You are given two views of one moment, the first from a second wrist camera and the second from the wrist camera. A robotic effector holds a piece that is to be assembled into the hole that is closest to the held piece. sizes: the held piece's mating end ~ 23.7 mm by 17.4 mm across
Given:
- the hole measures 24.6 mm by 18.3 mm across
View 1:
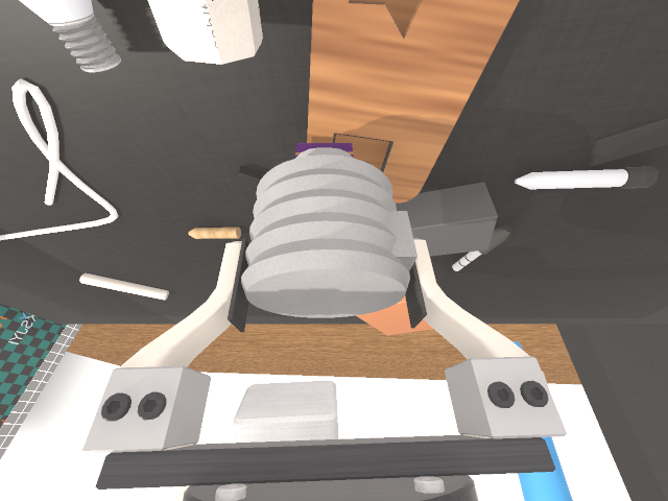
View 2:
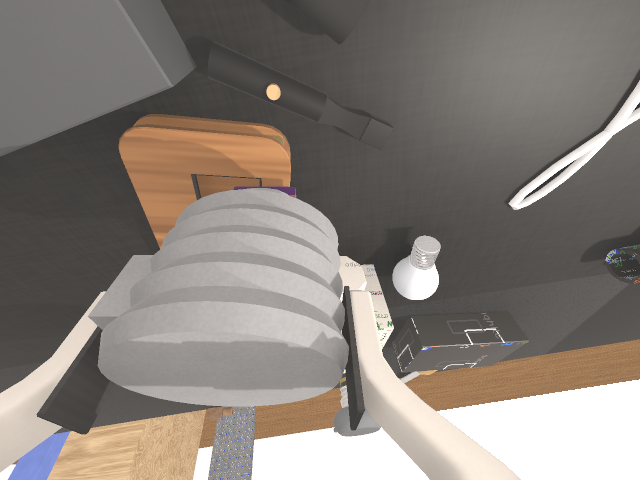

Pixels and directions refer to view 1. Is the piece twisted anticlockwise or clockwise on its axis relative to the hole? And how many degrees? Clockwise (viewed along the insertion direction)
6° anticlockwise
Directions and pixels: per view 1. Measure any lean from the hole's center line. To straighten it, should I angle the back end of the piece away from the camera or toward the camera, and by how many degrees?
Toward the camera, 2 degrees
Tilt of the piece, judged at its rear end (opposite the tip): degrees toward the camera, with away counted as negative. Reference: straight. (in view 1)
-2°
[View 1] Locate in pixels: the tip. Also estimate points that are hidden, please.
(324, 158)
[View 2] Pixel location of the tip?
(268, 204)
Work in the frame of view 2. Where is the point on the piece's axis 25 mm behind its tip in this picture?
(258, 244)
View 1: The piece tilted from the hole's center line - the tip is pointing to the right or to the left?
left
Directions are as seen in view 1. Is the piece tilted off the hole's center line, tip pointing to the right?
no
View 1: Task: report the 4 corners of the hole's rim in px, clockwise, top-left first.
(335, 135), (391, 143), (380, 175), (331, 169)
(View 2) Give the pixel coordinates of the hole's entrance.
(229, 197)
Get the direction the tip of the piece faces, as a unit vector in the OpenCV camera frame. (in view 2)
[-0.02, -0.66, 0.75]
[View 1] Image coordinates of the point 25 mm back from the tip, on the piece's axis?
(325, 199)
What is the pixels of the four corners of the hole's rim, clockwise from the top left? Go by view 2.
(193, 176), (259, 180), (260, 215), (202, 213)
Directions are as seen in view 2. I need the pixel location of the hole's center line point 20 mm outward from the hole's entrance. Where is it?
(221, 229)
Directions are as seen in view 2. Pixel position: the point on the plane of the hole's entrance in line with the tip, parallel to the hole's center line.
(268, 198)
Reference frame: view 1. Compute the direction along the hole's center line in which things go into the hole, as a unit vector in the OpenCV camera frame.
[0.06, -0.82, 0.57]
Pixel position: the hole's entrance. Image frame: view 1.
(359, 156)
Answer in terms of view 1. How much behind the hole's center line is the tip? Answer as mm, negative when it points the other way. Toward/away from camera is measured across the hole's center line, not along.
-0.9
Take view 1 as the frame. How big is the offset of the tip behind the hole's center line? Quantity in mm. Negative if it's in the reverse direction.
-0.9
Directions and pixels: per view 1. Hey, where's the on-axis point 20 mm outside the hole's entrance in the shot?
(359, 186)
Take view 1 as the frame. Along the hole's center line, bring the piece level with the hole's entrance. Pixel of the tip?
(325, 153)
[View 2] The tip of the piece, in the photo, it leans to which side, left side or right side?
right
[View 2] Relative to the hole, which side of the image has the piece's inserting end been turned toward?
Right
